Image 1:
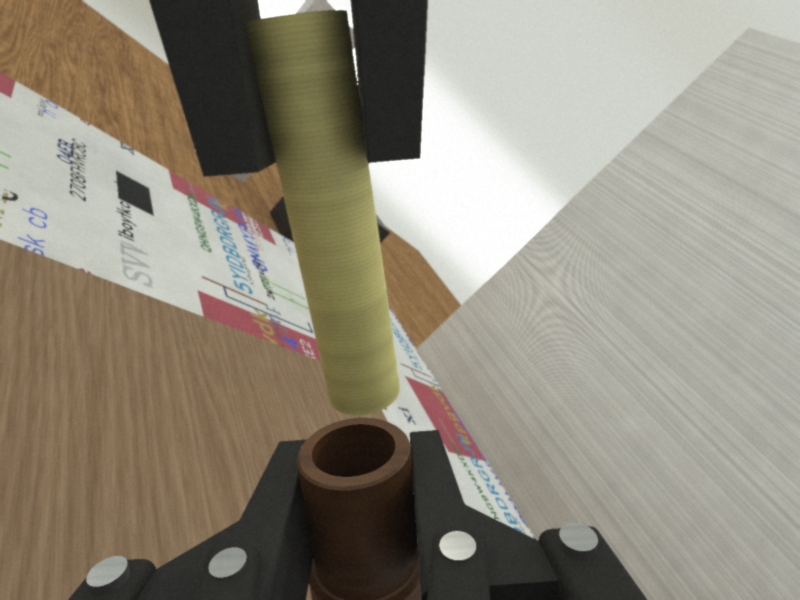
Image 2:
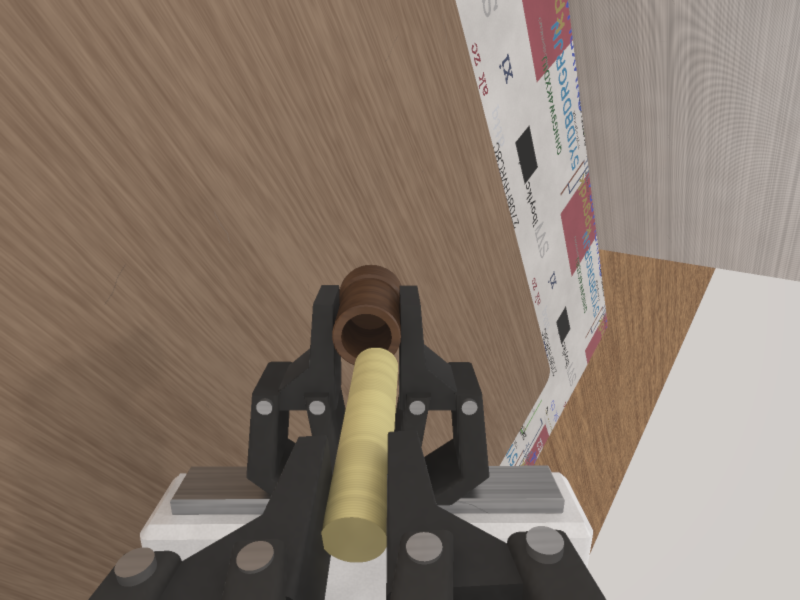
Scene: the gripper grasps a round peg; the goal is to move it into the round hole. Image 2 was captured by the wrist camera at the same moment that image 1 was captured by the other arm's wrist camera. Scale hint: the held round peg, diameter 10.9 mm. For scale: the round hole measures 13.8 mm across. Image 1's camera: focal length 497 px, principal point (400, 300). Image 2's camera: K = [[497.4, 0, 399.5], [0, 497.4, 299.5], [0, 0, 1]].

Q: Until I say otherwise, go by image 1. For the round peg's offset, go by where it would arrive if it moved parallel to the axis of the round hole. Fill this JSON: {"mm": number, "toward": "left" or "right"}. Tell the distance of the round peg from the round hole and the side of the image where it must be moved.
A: {"mm": 3, "toward": "left"}

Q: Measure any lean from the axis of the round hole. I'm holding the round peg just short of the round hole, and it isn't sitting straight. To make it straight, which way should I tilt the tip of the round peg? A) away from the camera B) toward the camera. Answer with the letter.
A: B

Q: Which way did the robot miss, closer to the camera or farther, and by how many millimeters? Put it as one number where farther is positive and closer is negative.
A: -3 mm

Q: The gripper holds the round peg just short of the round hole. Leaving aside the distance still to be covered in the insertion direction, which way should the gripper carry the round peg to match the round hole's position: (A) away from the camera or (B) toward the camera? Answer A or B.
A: A

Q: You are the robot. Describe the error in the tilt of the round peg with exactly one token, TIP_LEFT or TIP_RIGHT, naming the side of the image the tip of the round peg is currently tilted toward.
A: TIP_RIGHT

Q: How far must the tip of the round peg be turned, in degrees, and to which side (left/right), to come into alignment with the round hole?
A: 3.4 degrees, left
